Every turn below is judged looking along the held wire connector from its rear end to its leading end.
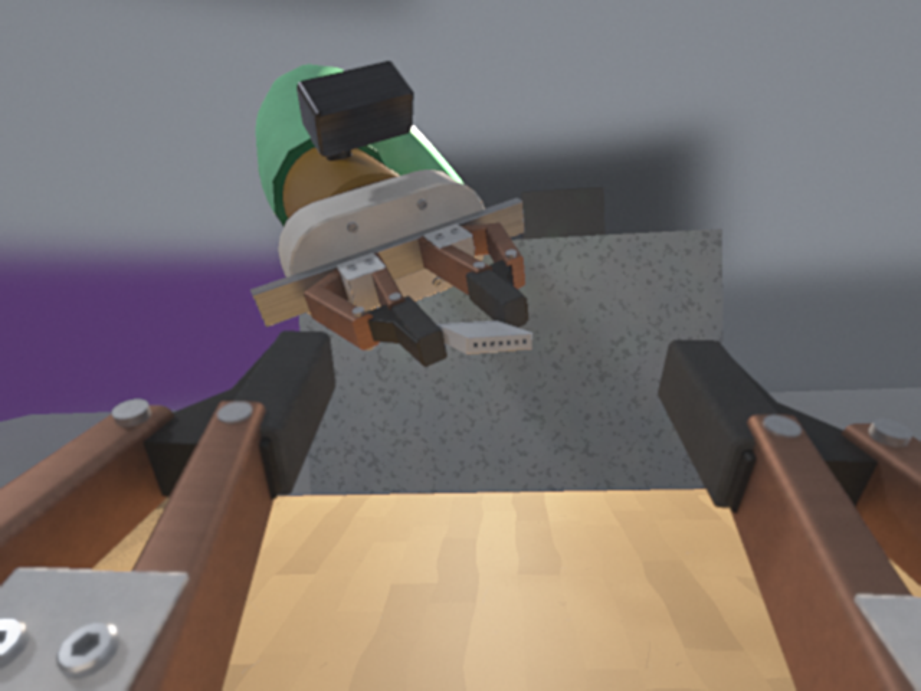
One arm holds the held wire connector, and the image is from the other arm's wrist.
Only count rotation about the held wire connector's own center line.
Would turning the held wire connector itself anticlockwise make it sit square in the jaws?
no

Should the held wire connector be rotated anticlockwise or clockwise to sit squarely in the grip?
clockwise
